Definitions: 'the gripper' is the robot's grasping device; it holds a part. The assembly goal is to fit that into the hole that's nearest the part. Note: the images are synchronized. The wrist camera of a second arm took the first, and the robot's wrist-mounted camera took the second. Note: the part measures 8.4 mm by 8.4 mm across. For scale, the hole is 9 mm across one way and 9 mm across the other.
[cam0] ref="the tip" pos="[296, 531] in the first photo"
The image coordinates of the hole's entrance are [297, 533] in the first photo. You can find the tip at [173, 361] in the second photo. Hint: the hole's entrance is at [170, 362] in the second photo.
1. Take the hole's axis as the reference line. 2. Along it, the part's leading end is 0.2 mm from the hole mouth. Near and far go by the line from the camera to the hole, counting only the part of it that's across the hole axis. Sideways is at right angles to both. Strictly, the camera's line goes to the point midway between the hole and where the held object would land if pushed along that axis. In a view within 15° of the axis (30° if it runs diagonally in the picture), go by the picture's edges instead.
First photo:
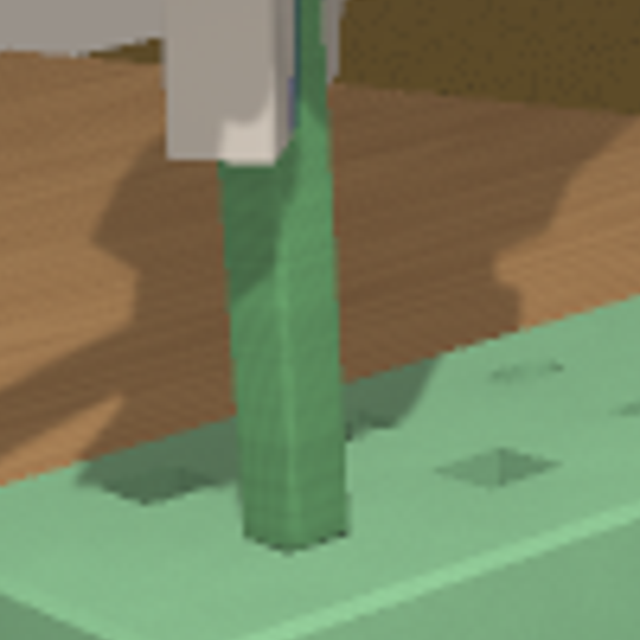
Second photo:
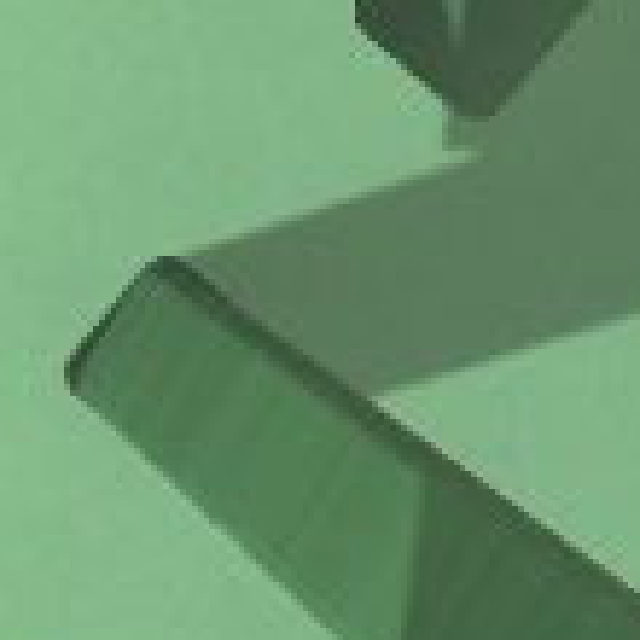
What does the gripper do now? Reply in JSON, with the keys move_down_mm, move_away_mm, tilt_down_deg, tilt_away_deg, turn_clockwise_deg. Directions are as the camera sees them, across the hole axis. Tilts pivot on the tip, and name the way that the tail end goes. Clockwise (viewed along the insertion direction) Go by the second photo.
{"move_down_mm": 0.1, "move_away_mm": 0.0, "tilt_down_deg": 0, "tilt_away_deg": 0, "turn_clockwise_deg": 9}

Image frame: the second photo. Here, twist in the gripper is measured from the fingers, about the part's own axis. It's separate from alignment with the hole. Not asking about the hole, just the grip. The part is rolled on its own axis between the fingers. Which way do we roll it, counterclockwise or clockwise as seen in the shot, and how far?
Counterclockwise, 31.4°

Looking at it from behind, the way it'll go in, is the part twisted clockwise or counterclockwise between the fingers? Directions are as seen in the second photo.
clockwise
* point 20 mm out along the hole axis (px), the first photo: [286, 343]
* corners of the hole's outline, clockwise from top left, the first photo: [237, 534], [305, 512], [358, 531], [289, 553]
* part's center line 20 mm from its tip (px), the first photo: [285, 341]
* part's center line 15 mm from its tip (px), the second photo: [333, 492]
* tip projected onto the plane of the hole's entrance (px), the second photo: [172, 360]
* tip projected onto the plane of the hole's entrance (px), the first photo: [296, 532]
